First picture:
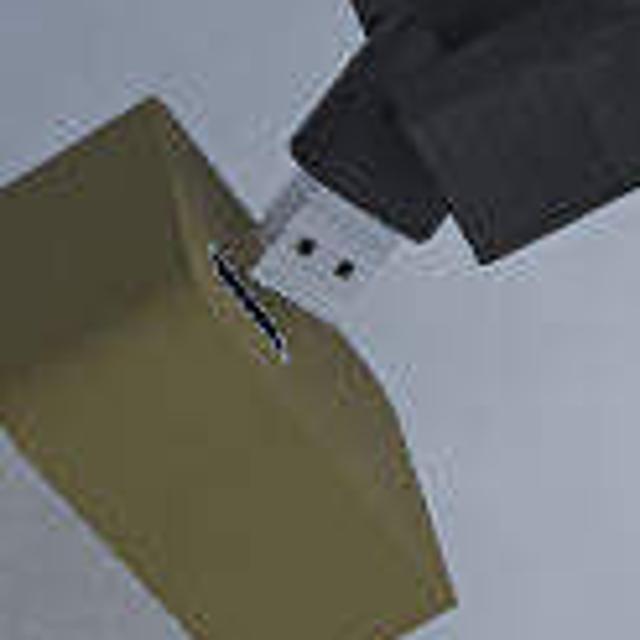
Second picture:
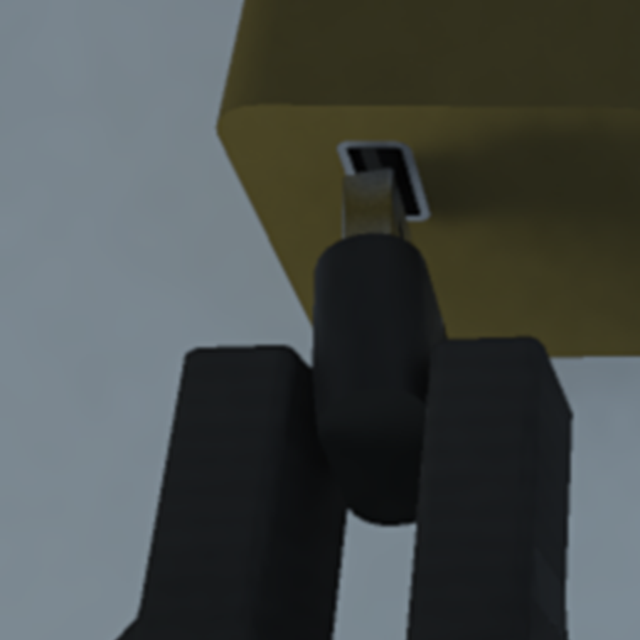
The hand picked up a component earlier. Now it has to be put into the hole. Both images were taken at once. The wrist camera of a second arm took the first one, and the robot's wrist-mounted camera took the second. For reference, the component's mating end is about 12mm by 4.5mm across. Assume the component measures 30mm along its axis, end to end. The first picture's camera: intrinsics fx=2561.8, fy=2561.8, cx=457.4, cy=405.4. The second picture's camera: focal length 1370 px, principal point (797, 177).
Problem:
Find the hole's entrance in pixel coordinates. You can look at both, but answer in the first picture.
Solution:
(248, 304)

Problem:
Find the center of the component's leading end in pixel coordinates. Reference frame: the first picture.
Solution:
(282, 292)

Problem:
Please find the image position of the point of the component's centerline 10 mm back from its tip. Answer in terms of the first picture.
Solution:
(343, 213)

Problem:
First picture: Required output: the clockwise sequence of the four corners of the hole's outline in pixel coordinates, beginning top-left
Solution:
(211, 247), (277, 330), (285, 359), (218, 276)

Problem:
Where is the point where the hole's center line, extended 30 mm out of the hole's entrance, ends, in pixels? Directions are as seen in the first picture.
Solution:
(506, 148)

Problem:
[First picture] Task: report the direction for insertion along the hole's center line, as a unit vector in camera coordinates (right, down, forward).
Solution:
[-0.85, 0.50, 0.14]

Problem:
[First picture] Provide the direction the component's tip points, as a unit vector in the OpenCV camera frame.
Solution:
[-0.61, 0.77, 0.19]

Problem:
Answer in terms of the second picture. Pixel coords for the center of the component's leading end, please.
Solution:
(381, 218)

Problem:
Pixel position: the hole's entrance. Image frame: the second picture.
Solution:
(385, 182)

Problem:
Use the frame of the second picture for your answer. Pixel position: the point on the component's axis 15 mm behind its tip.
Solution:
(384, 329)

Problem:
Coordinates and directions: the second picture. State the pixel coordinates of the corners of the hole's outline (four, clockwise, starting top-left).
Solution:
(344, 145), (401, 146), (422, 216), (370, 216)

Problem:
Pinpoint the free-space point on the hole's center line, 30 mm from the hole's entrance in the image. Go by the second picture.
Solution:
(344, 484)

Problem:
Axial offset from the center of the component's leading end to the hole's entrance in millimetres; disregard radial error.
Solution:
3.5 mm

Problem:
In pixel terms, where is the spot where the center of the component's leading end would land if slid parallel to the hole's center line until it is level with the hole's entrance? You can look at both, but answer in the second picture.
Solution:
(385, 187)

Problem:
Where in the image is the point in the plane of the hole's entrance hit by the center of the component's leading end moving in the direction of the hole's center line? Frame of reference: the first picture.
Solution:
(253, 310)

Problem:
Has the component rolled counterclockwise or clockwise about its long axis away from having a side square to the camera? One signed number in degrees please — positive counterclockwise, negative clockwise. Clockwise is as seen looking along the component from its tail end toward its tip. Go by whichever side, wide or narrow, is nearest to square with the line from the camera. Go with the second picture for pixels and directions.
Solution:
+12

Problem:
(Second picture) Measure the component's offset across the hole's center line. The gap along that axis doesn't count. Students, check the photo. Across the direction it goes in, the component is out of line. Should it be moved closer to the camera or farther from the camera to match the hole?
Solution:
Closer

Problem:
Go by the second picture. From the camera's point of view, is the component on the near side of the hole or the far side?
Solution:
The far side.

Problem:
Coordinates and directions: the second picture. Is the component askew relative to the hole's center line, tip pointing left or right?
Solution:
Left

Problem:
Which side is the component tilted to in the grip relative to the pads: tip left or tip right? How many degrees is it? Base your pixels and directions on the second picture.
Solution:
12° left

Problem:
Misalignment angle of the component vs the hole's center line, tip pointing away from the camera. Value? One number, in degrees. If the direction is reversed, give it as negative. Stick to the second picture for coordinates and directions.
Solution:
+20

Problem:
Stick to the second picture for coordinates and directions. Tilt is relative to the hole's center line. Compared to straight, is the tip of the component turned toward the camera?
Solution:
No

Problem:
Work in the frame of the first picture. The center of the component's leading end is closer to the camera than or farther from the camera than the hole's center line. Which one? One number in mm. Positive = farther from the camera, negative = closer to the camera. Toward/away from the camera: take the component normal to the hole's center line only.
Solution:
+0.4
